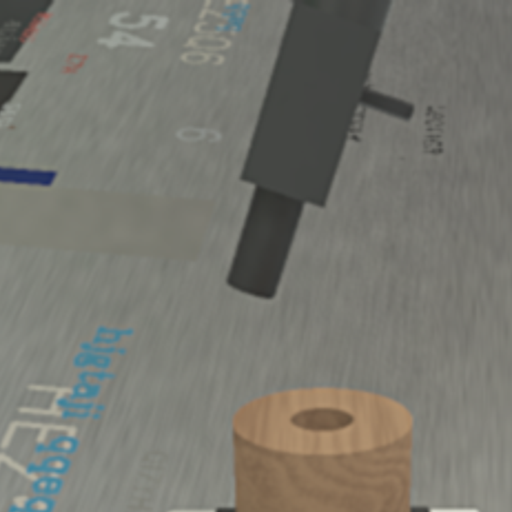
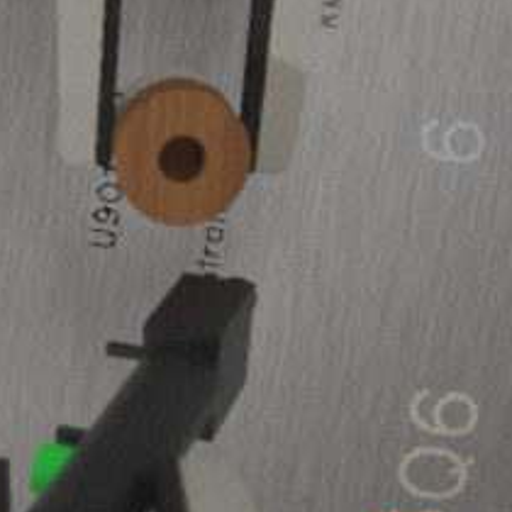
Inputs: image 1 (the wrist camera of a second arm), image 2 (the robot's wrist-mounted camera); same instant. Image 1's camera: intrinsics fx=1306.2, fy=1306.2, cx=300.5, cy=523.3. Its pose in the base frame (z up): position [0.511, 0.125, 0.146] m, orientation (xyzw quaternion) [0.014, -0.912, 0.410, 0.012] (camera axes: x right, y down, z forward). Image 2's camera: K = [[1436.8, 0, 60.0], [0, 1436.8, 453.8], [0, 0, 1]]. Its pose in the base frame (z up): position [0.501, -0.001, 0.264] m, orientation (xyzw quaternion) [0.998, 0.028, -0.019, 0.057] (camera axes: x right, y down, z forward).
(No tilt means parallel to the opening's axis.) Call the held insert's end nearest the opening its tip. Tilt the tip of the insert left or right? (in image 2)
Left
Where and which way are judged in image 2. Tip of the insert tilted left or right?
Right
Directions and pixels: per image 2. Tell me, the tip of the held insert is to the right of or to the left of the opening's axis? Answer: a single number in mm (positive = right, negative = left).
7
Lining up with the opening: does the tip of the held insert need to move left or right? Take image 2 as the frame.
Left
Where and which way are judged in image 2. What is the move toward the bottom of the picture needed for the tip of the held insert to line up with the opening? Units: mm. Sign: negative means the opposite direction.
-17
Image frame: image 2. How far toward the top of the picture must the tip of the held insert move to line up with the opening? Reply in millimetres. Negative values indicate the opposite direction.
17
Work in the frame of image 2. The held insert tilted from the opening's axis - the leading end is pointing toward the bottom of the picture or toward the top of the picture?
Up
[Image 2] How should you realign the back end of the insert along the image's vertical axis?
Tilt it up
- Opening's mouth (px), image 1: [322, 419]
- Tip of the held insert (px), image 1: [250, 290]
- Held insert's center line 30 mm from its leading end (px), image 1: [336, 16]
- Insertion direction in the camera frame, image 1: [0.01, 0.90, 0.44]
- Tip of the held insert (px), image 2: [236, 296]
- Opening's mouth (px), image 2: [182, 159]
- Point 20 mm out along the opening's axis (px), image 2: [193, 189]
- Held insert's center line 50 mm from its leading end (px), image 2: [127, 459]
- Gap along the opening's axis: 9 mm
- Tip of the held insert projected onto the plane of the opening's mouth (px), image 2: [229, 278]
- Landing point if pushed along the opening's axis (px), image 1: [252, 367]
